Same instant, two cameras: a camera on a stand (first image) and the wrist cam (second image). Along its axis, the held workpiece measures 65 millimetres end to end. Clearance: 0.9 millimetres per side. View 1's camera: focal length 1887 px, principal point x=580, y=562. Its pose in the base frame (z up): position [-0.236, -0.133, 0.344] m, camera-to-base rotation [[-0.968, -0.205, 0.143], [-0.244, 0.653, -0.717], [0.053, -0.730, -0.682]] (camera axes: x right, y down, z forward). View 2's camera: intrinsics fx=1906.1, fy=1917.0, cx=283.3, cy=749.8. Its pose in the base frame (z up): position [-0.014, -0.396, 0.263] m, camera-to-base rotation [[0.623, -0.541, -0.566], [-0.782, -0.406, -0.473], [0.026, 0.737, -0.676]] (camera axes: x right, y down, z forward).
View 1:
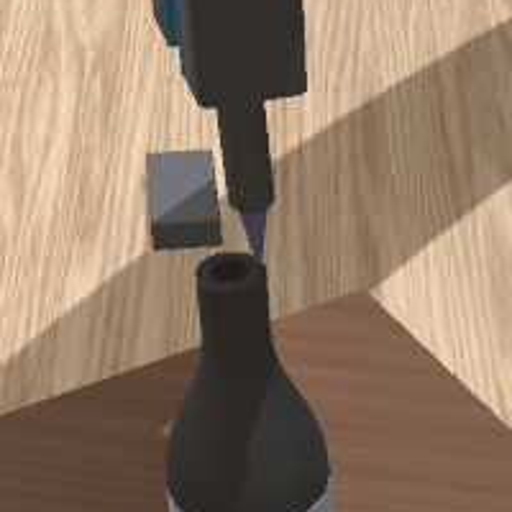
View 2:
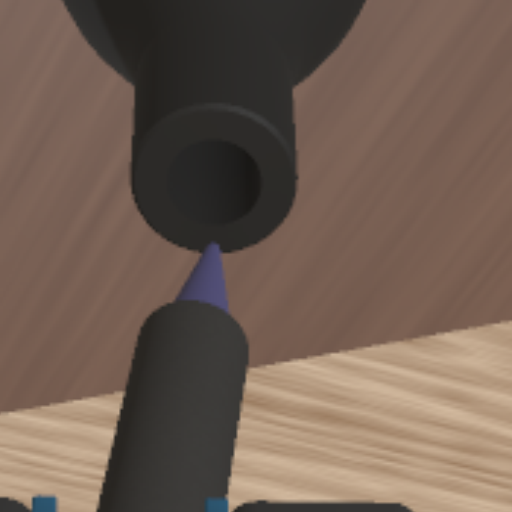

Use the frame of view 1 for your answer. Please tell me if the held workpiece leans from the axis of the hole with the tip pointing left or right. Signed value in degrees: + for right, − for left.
+2

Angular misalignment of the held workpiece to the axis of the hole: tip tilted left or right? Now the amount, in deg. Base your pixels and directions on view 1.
2° right

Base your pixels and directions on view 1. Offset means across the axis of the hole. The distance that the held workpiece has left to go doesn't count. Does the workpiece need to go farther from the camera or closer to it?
Closer to the camera, by 1.3 mm.

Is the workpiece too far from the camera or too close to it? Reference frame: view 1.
Too far from the camera, by 1.3 mm.

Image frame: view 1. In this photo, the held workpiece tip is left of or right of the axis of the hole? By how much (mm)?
6.3 mm right

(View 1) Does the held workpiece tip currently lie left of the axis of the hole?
no

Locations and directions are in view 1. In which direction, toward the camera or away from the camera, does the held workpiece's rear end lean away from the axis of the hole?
toward

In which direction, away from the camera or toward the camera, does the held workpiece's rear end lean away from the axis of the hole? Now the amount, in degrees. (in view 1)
6° toward

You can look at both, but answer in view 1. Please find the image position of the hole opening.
x=230, y=270

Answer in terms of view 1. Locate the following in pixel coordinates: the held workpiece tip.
x=258, y=261

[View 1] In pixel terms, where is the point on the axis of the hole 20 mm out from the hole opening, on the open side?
x=223, y=191

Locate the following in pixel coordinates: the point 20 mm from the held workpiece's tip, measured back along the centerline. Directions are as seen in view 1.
x=250, y=189

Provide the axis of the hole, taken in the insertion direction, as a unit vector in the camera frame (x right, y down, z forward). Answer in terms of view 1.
[-0.05, 0.73, 0.68]

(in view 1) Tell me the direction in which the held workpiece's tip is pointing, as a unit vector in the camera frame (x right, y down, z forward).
[-0.04, 0.65, 0.76]

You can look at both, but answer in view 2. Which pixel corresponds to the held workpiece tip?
x=212, y=249

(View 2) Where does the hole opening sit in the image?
x=214, y=183

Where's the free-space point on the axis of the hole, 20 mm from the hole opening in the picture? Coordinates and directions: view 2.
x=214, y=308

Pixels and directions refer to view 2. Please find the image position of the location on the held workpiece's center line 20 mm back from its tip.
x=190, y=365

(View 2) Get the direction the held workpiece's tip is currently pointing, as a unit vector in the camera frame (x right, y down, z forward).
[0.07, -0.69, 0.72]

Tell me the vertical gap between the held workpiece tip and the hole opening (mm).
1.1

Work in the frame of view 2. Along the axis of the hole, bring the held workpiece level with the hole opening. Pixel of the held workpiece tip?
x=212, y=243

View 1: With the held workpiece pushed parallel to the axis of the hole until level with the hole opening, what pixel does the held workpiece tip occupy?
x=259, y=265

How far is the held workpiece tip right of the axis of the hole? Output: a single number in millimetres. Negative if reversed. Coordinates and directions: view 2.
-0.1

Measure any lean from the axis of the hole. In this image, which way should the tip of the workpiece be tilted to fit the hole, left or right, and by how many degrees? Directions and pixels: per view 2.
Left, 6 degrees
